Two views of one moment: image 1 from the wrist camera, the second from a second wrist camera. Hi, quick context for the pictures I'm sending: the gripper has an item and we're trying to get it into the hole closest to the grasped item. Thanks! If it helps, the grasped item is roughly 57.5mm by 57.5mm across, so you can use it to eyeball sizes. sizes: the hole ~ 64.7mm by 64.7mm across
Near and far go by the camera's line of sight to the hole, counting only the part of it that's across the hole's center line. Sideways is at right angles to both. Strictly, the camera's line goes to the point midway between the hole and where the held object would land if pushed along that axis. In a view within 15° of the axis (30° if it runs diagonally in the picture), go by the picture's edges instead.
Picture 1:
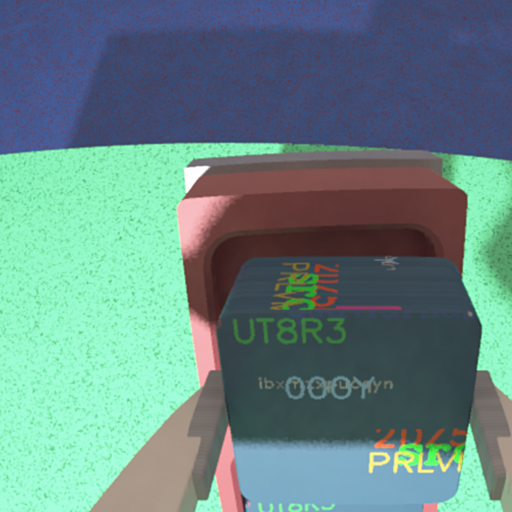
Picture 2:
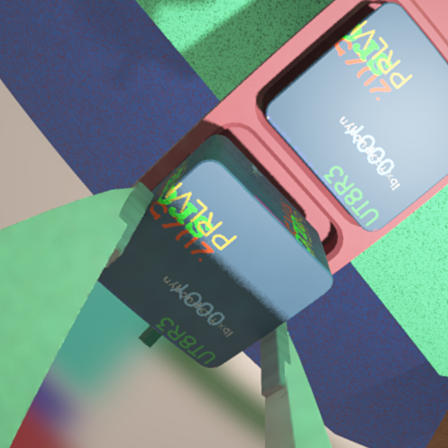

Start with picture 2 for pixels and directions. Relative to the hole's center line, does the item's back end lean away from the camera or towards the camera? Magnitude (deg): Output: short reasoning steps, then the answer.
Leading end at [216, 234]
30 mm back along its center line: [210, 277]
If it were straight, that would be at [198, 271]
The difference has a component of 0.5 px away from the camera
At about 2.72 px/mm, that's 0.5 / 2.72 = 0.2 mm
Its back end leans asin(0.2 / 30) = 0° that way
Answer: 0°
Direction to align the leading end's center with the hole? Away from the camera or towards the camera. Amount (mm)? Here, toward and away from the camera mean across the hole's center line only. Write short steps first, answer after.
Picture 2: leading end at [216, 234], hole at [232, 232]
Picture 1: leading end at [349, 351], hole at [327, 338]
Let g be the gap along the axis, d the offset away from picture 2's camera, and s the offset to the right in picture 2
s ≈ -5.1 mm
In picture 2 it looks 3.0 mm out along the axis: 0.41 g + 0.91 d + 0.03 s = 3.0
In picture 1 it looks 5.0 mm out along the axis: 0.45 g - 0.86 d + 0.22 s = 5.0
Solving: g = 10.9 mm, d = -1.4 mm
Answer: away, 1.4 mm
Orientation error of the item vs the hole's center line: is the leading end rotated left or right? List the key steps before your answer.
Leading end at [216, 234]
30 mm back along its center line: [210, 277]
If it were straight, that would be at [198, 271]
The difference has a component of 13.0 px right
At about 3.21 px/mm, that's 13.0 / 3.21 = 4.0 mm
Its back end leans asin(4.0 / 30) = 8° that way, so its leading end points left
Answer: left
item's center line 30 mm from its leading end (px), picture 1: [349, 417]
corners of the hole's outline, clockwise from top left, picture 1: [207, 239], [439, 229], [425, 419], [230, 433]
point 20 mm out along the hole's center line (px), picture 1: [334, 371]
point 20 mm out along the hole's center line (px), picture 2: [223, 254]
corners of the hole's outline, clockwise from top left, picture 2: [125, 221], [236, 118], [347, 241], [229, 326]
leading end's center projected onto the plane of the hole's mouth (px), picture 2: [222, 224]
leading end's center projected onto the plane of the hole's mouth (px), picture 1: [344, 334]
